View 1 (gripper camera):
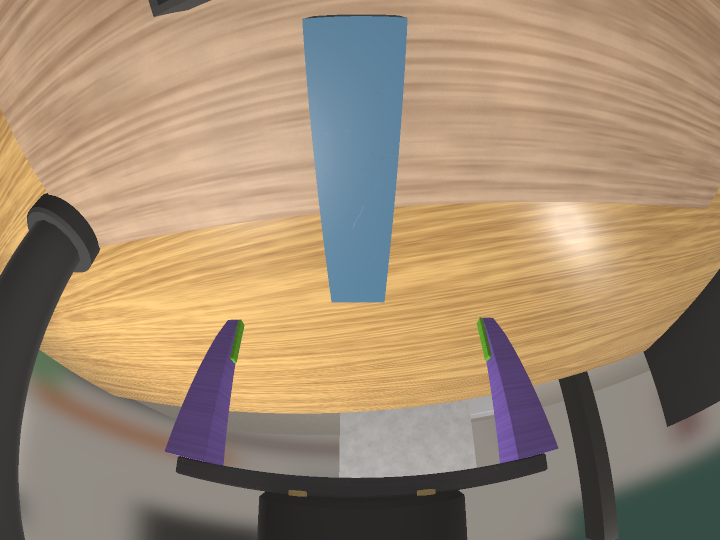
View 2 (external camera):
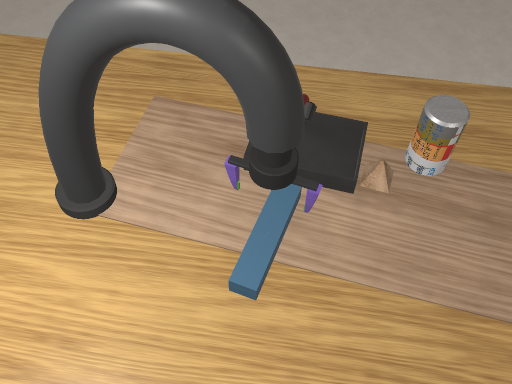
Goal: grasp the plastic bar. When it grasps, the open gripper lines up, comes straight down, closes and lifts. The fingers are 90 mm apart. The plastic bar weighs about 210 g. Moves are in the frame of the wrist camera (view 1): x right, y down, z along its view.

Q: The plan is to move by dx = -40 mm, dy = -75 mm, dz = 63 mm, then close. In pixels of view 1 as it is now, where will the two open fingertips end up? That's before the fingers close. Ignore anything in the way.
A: (225, 181) and (369, 174)

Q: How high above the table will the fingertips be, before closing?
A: 5 mm

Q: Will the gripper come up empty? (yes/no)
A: yes

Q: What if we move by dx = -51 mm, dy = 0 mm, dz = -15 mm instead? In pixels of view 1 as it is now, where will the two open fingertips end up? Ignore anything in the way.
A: (121, 319) and (341, 331)

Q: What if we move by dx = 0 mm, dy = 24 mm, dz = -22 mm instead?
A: (225, 403) and (496, 401)

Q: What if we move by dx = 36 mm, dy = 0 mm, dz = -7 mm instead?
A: (335, 328) and (561, 317)

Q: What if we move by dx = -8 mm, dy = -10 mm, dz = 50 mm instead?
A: (263, 289) and (429, 288)

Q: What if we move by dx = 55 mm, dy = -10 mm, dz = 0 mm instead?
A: (388, 296) and (584, 290)

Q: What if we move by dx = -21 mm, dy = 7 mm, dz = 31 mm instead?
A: (229, 324) and (411, 325)

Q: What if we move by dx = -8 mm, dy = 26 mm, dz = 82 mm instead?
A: (279, 339) and (416, 339)

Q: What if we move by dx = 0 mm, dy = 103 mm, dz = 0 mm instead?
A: (269, 519) and (451, 518)
